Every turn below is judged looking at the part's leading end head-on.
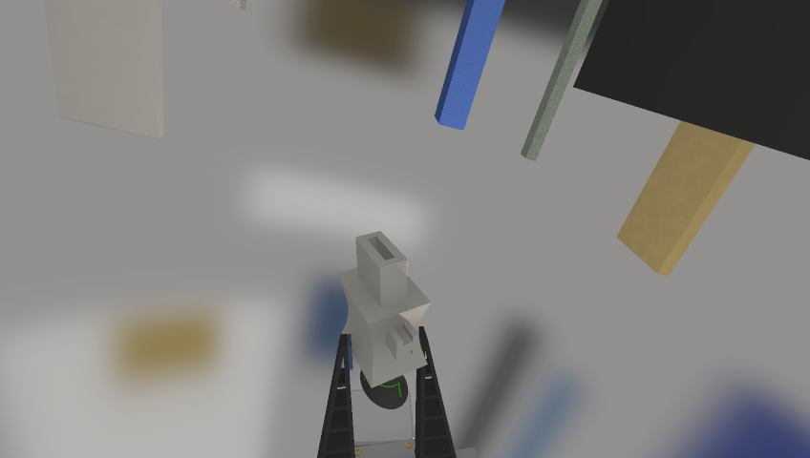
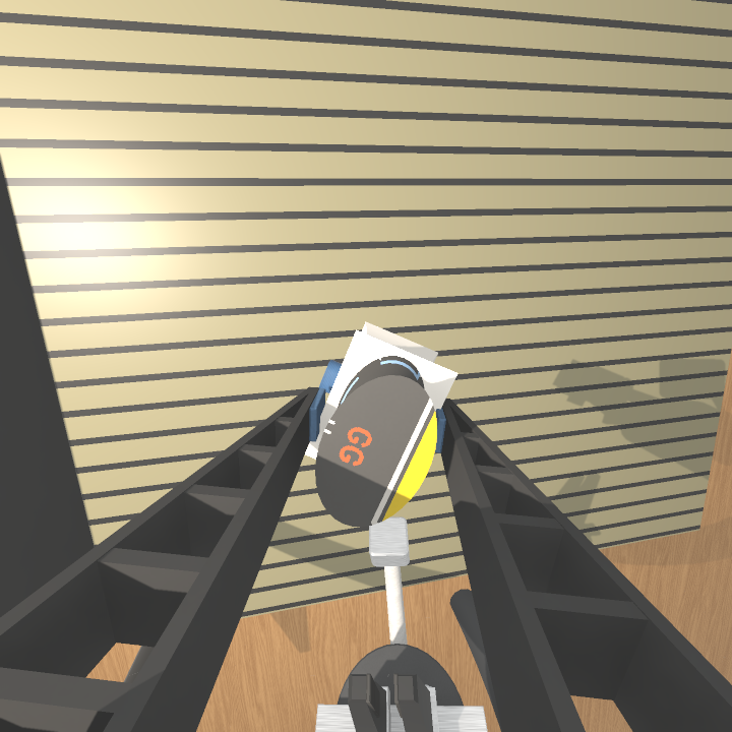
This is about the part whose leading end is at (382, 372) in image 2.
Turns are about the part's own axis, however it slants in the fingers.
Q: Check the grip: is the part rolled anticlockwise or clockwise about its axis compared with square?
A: anticlockwise

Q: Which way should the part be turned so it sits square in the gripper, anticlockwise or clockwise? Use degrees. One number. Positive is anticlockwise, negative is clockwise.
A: -19
